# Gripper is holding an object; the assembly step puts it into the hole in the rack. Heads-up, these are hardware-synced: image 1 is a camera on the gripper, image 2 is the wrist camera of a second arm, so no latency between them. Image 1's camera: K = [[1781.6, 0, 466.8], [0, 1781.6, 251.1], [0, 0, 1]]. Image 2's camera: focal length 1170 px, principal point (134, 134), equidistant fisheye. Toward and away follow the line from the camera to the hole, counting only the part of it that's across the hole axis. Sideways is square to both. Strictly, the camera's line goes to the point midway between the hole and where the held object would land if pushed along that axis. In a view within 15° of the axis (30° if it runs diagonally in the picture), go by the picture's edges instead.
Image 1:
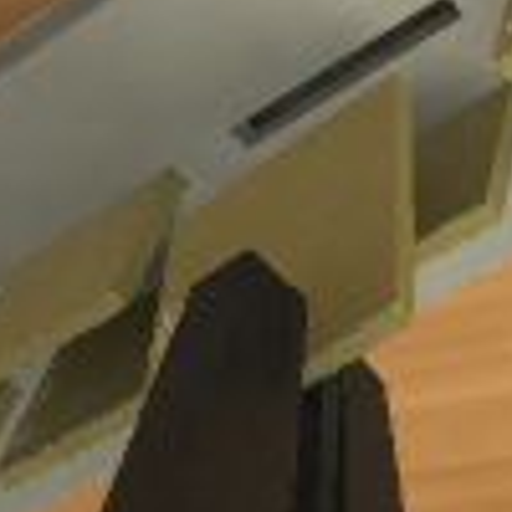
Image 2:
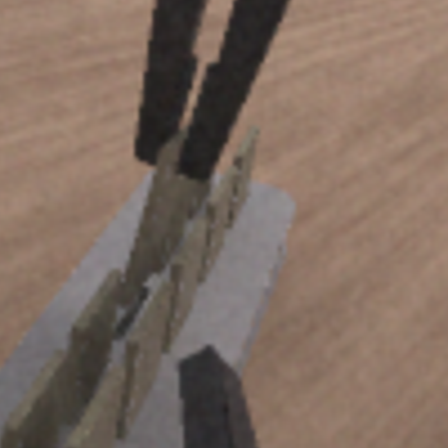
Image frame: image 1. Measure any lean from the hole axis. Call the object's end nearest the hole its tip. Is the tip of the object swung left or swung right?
It's swung left.
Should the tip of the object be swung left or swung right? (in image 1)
It should be swung right.
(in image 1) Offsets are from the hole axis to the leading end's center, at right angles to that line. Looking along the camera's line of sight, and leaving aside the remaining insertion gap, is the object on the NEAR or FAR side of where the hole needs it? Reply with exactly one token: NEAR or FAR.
FAR
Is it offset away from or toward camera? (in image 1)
Away
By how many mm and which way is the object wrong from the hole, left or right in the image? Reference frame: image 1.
2 mm left
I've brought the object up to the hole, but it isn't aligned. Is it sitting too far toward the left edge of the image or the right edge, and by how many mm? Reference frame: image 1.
The left edge, 2 mm
